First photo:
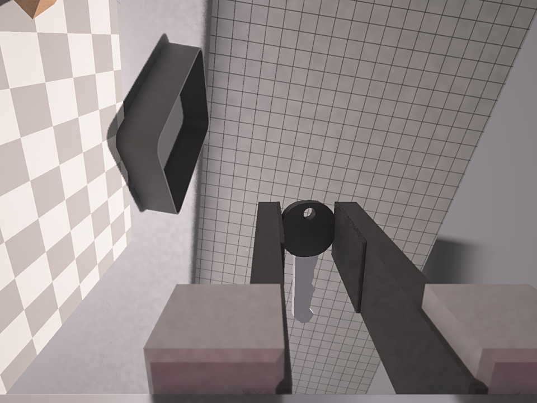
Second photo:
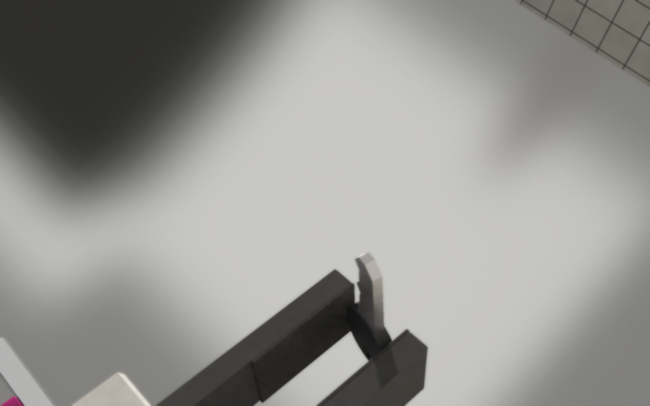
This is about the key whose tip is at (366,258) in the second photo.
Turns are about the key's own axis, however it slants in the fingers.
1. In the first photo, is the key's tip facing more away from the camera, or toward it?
away

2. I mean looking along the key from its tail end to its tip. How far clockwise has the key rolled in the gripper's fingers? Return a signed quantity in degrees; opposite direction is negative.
-12

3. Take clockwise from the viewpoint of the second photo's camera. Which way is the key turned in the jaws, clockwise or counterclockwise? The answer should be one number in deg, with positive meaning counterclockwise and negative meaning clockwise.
-12

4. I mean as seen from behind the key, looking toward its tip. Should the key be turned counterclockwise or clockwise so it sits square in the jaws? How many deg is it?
clockwise, 12 degrees

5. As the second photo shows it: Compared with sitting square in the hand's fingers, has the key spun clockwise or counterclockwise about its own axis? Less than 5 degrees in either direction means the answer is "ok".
clockwise
